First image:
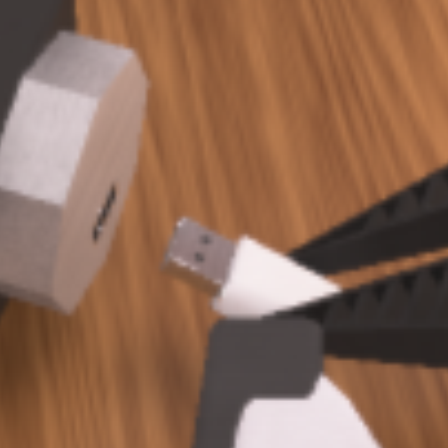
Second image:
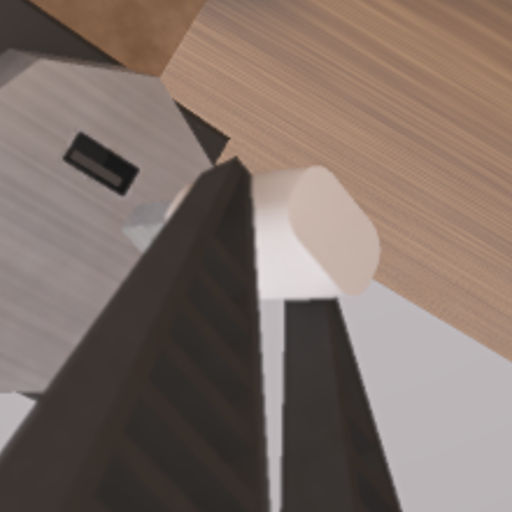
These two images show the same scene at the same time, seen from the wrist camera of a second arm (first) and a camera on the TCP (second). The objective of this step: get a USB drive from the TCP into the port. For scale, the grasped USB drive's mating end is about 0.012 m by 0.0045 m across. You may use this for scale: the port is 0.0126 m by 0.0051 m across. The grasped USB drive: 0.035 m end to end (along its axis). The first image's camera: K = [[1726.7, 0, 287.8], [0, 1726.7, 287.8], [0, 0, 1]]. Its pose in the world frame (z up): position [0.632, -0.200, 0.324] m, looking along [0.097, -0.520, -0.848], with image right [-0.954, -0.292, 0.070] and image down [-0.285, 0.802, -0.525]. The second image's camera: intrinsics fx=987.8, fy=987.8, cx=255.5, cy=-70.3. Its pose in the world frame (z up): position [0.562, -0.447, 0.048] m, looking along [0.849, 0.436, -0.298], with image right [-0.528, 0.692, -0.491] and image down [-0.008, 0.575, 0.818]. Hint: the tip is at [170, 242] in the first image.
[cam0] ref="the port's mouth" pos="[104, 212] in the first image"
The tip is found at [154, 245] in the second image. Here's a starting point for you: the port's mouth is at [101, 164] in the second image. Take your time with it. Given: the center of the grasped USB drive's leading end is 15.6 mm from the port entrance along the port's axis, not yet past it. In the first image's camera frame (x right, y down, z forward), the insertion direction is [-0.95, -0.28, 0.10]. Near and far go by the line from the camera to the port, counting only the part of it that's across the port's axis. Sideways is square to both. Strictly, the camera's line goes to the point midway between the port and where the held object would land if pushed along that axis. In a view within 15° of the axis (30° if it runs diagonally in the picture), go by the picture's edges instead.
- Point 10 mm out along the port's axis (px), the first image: [153, 226]
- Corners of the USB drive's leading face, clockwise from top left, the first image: [183, 214], [168, 255], [158, 270], [173, 229]
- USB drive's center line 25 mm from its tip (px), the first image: [285, 302]
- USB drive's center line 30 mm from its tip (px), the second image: [305, 232]
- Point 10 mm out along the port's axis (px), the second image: [129, 178]
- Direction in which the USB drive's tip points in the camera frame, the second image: [-0.67, 0.27, 0.69]
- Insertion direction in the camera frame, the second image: [-0.53, -0.01, 0.85]
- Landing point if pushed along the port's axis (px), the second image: [110, 217]
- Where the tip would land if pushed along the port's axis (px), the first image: [93, 219]
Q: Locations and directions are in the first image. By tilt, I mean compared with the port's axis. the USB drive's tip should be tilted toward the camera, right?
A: no
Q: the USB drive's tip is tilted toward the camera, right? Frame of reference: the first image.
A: yes
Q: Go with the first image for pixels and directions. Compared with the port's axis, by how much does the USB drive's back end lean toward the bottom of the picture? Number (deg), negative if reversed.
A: 11
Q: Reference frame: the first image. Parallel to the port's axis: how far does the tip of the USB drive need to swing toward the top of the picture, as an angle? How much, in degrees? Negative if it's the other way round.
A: -11
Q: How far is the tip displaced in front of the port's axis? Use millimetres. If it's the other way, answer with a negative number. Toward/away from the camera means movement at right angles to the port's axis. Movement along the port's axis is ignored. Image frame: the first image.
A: 8.3
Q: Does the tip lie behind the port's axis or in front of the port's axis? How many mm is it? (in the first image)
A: In front, 8.3 mm
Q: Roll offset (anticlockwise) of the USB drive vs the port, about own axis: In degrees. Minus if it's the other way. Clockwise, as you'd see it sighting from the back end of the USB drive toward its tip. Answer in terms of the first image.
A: -16
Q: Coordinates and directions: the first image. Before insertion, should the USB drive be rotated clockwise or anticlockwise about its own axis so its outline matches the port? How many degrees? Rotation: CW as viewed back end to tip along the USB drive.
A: Anticlockwise, 16°
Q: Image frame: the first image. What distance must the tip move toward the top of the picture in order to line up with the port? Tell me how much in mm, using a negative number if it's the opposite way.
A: 1.9
